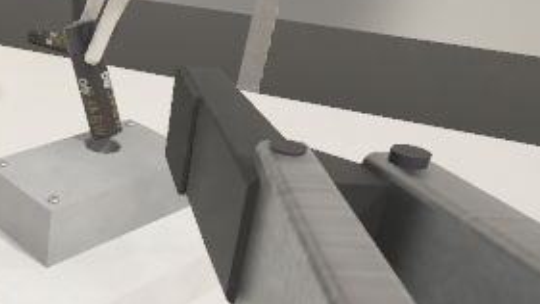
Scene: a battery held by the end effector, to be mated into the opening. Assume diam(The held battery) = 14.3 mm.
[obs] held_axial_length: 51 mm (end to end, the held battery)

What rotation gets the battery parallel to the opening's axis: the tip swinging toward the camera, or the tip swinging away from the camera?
away
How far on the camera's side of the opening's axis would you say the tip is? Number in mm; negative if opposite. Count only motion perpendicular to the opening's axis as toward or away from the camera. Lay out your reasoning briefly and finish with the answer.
Tip at (107, 133), opening at (102, 144)
Gap along the axis ≈ 4.5 mm
Pushed straight in, it lands at (106, 142)
Its miss has a component of 2.1 px away from the camera
Scale that way ≈ 0.97 px/mm
Offset = 2.1 / 0.97 = 2.2 mm
=> -2.2
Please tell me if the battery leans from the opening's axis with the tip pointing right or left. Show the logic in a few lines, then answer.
Tip at (107, 133)
50 mm back along its center line: (79, 24)
If it were straight, that would be at (120, 23)
The difference has a component of 41.8 px left
At about 2.41 px/mm, that's 41.8 / 2.41 = 17.3 mm
Its rear end leans asin(17.3 / 50) = 20° that way, so its tip points right
=> right
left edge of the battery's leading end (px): (91, 137)
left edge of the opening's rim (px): (85, 142)
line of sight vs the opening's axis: 64 degrees
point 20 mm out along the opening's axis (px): (107, 103)
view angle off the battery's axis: 75 degrees
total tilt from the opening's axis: 22 degrees
